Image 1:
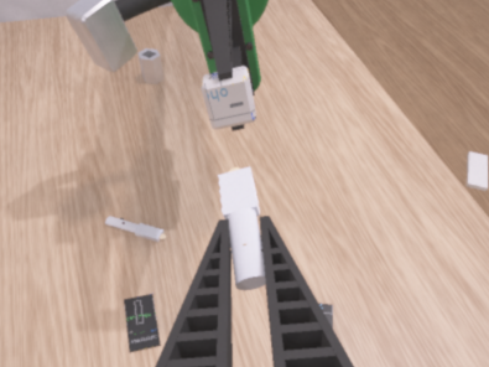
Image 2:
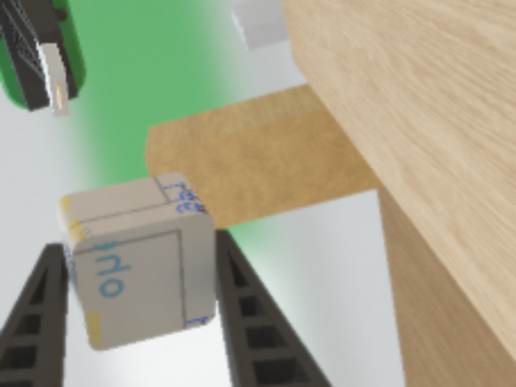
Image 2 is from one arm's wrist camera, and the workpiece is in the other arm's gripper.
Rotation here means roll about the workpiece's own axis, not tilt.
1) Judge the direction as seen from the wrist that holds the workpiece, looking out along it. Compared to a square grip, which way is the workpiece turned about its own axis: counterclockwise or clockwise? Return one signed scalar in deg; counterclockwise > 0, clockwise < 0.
9
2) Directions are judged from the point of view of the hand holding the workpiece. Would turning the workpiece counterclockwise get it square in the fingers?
No
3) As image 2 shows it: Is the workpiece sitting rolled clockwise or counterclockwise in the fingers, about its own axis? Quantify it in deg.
Clockwise, 9 deg
